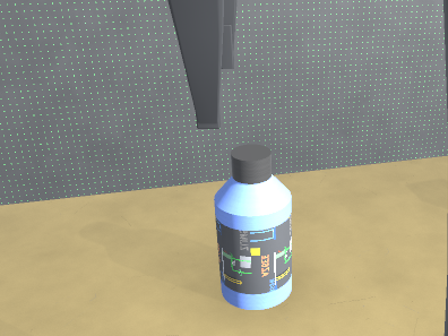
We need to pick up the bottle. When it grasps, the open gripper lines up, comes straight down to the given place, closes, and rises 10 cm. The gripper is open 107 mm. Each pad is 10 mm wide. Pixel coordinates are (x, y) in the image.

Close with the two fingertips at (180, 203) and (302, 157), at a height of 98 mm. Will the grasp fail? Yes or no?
No
